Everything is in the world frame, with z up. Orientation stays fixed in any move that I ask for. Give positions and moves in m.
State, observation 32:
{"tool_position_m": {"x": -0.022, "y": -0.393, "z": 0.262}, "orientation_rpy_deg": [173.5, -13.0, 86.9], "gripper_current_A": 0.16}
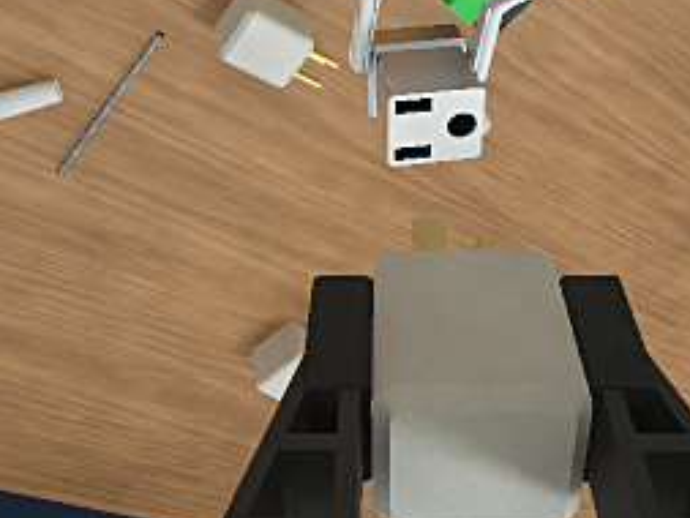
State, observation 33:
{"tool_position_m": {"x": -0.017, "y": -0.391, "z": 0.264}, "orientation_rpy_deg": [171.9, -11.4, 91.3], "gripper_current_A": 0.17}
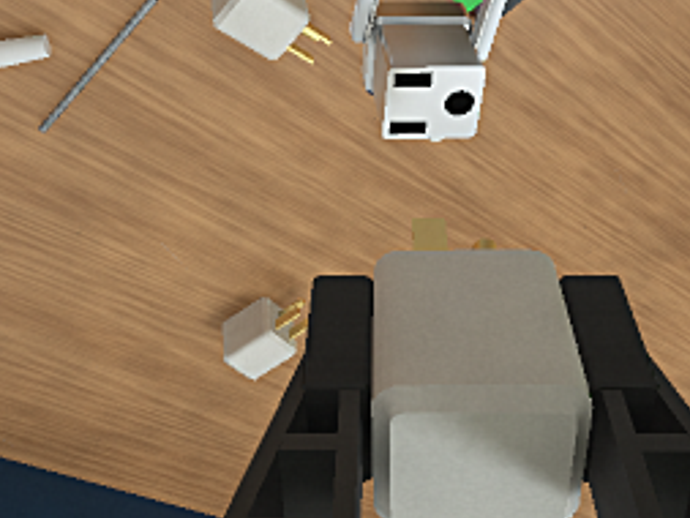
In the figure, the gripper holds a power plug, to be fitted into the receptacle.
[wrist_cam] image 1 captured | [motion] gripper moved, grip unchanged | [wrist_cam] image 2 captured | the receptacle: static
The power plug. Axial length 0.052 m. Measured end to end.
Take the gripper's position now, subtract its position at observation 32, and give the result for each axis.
{"x": 0.005, "y": 0.002, "z": 0.002}

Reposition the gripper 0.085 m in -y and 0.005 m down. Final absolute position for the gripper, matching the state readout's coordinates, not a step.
{"x": -0.017, "y": -0.476, "z": 0.259}
